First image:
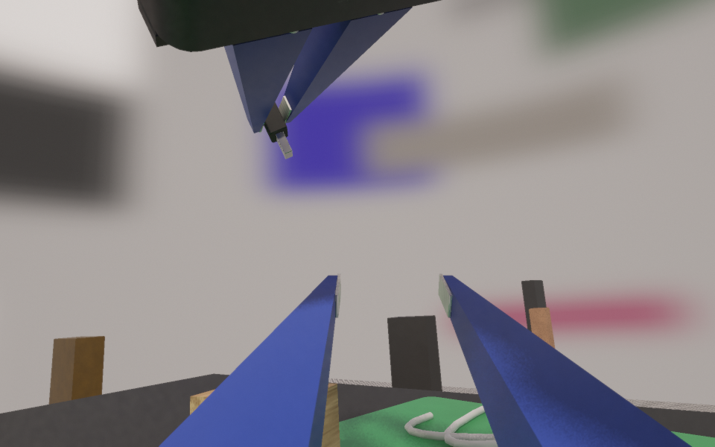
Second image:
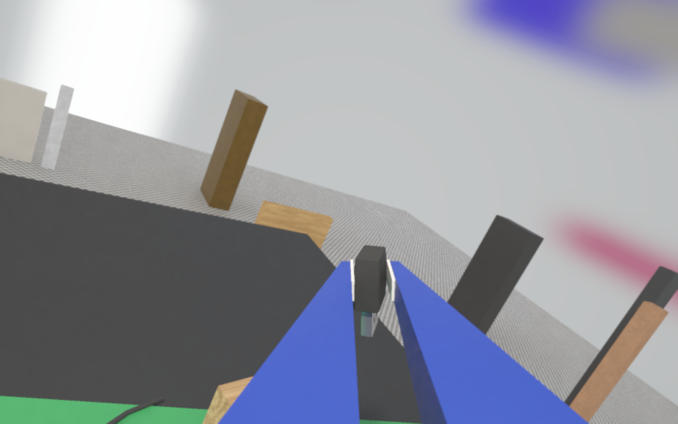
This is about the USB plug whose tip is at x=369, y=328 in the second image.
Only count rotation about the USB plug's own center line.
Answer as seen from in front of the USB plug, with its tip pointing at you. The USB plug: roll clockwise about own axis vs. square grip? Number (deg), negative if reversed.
-16
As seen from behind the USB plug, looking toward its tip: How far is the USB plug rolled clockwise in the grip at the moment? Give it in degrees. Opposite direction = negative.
+16
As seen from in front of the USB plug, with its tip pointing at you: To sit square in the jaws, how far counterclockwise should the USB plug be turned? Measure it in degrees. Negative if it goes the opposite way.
-16
